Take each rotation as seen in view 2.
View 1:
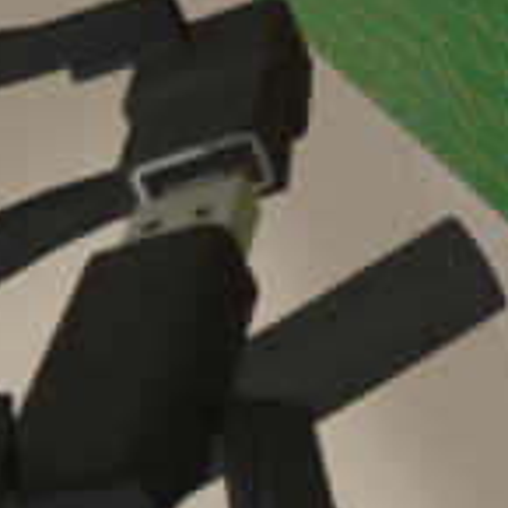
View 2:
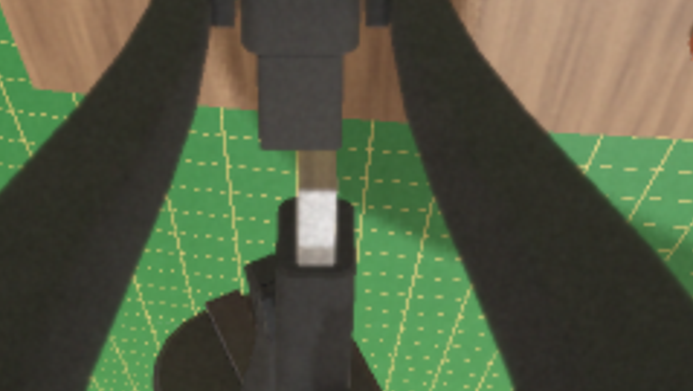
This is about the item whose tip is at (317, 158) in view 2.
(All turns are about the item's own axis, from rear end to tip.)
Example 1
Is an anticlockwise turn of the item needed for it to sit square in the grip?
yes

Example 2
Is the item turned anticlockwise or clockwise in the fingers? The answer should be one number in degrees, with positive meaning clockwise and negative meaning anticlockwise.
26
